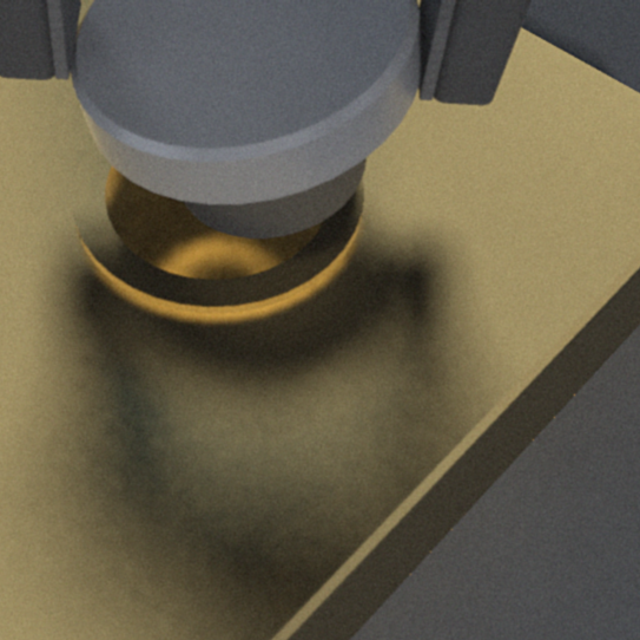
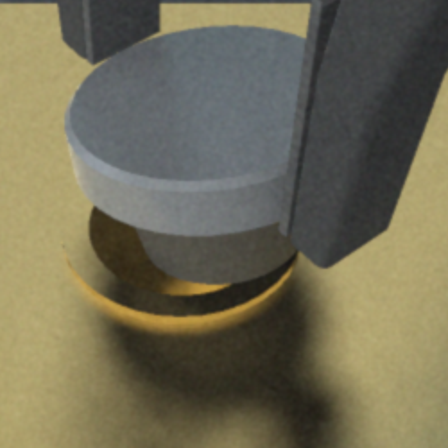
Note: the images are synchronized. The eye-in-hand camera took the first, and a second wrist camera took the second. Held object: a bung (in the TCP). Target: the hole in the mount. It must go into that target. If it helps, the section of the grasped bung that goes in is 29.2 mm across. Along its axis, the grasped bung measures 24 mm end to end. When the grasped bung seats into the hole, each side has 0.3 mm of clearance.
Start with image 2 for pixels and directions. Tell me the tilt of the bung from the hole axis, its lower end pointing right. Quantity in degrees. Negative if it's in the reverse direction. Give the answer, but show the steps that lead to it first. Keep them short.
Lower end at [223, 230]
20 mm back along its center line: [211, 118]
If it were straight, that would be at [225, 129]
The difference has a component of 13.4 px left
At about 7.16 px/mm, that's 13.4 / 7.16 = 1.9 mm
Its tail end leans asin(1.9 / 20) = 5° that way, so its lower end points right
Answer: 5
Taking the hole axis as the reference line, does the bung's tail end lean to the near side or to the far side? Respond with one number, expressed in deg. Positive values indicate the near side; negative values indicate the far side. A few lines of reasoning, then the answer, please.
If it were straight, the bung would be seen about 44° from end-on
It's seen about 51° from end-on
Its tail end leans 51 - 44 = 7° to the far side, so its lower end points to the near side
Answer: -7
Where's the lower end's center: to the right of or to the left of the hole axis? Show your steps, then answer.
Lower end at [223, 230], hole at [182, 223]
Gap along the axis ≈ 2.1 mm
Pushed straight in, it lands at [223, 240]
Its miss has a component of 40.6 px right
Scale that way ≈ 6.36 px/mm
Offset = 40.6 / 6.36 = 6.4 mm
Answer: right
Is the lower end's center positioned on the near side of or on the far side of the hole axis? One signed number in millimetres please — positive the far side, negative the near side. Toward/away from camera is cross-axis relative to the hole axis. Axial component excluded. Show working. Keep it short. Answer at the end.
Image 2: lower end at [223, 230], hole at [182, 223]
Image 1: lower end at [271, 164], hole at [217, 188]
Let g be the gap along the axis, d the offset away from image 2's camera, and s the offset to the right in image 2
s ≈ 6.4 mm
In image 2 it looks -1.3 mm out along the axis: 0.7 g + 0.71 d - 0.02 s = -1.3
In image 1 it looks 7.1 mm across the axis (right is positive): -0.7 d + 0.71 s = 7.1
Solving: g = 2.0 mm, d = -3.7 mm
Answer: -3.7
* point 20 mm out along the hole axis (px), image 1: [211, 75]
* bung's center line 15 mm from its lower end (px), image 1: [251, 78]
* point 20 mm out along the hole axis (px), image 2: [179, 124]
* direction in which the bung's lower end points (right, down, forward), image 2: [0.10, 0.68, 0.72]
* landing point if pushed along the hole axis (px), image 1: [271, 174]
